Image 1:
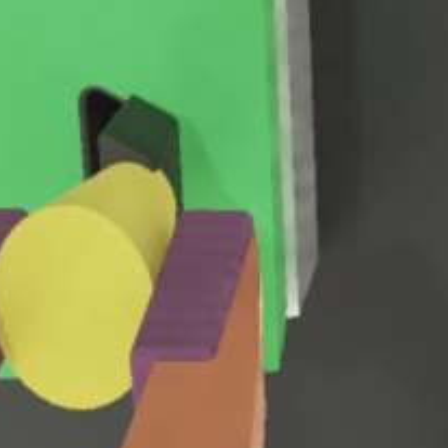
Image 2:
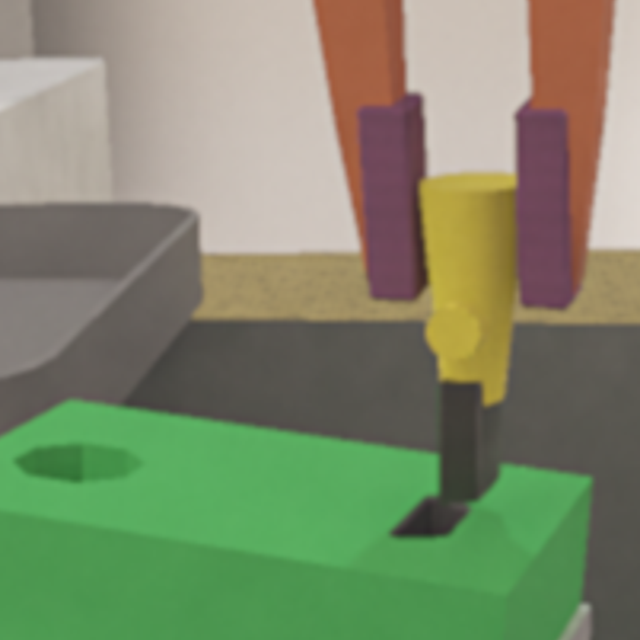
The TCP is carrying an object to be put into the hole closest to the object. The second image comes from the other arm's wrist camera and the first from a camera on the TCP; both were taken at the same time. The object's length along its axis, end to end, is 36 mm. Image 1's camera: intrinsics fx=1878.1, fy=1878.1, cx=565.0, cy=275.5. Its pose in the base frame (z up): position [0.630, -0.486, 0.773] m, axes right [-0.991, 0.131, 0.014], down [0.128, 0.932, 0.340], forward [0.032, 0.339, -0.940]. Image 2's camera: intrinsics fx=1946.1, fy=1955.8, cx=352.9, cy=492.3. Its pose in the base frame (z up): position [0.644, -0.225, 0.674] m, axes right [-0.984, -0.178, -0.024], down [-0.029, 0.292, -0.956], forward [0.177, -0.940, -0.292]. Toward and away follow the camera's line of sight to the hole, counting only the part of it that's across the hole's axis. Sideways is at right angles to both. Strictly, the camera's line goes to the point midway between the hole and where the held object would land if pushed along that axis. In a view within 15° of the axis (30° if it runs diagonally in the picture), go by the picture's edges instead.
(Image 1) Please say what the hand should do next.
Tilt the object's rear end 3.6 degrees right, pivoting on its leading end. Move the object 3.1 mm left and 3.0 mm away from the camera. Then slide it straight in.
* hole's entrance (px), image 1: [120, 174]
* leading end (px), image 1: [159, 171]
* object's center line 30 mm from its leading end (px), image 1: [90, 282]
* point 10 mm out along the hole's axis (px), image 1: [105, 207]
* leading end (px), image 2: [472, 489]
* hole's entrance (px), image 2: [433, 518]
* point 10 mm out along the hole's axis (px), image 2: [439, 436]
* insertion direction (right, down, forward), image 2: [-0.05, 0.95, 0.32]
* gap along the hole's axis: 3.8 mm
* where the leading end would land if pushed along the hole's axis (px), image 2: [470, 520]
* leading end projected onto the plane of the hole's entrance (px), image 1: [163, 159]

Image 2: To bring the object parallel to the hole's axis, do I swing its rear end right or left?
right

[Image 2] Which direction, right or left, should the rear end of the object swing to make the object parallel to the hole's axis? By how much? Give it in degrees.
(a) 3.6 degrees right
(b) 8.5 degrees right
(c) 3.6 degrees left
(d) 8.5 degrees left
a
